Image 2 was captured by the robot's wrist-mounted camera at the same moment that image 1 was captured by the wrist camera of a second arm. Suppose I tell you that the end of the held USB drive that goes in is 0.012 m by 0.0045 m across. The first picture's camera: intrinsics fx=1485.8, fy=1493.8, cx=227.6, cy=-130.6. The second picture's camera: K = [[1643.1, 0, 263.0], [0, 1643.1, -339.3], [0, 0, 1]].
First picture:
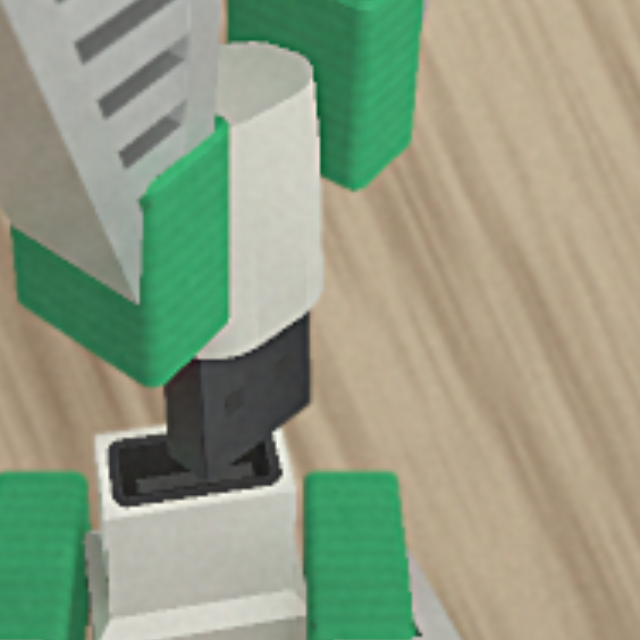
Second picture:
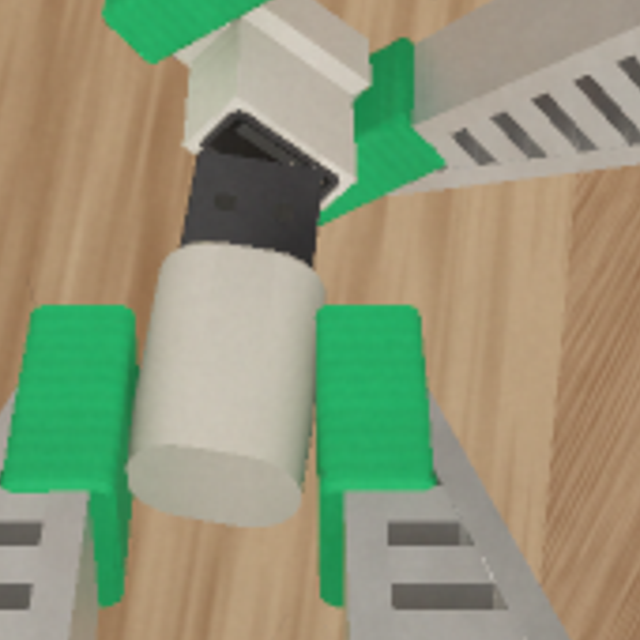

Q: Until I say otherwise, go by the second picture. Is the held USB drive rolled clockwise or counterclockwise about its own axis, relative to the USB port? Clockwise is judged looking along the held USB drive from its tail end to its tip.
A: counterclockwise
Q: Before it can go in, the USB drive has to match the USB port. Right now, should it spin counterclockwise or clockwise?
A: clockwise
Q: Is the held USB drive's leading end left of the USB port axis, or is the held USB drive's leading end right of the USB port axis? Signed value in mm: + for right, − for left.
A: -1
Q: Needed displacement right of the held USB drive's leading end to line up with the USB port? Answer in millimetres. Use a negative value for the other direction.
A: 1
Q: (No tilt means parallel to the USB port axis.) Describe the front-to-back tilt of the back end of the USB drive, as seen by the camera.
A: Leaning away from the camera
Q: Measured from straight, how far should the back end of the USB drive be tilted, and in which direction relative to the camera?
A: 8°, toward the camera
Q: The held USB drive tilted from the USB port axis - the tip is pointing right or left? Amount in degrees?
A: right, 6 degrees
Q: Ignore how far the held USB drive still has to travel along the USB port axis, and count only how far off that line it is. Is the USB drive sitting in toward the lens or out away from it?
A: in
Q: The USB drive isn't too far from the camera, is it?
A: No, it isn't.
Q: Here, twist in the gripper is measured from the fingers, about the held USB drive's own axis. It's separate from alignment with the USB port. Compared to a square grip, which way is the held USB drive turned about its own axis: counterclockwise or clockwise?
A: clockwise
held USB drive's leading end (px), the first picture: [241, 429]
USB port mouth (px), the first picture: [193, 462]
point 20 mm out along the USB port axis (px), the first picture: [191, 288]
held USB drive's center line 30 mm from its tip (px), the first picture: [225, 96]
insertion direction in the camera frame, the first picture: [0.00, 0.86, 0.51]
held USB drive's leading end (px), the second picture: [258, 173]
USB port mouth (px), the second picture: [270, 163]
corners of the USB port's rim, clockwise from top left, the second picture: [207, 144], [238, 115], [332, 181], [301, 209]
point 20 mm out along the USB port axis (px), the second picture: [268, 319]
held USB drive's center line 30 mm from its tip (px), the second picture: [214, 474]
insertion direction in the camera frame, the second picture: [0.01, -0.41, 0.91]
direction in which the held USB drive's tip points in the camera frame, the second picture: [0.11, -0.53, 0.84]
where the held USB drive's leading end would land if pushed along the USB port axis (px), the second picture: [259, 129]
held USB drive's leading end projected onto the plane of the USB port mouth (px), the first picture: [240, 481]
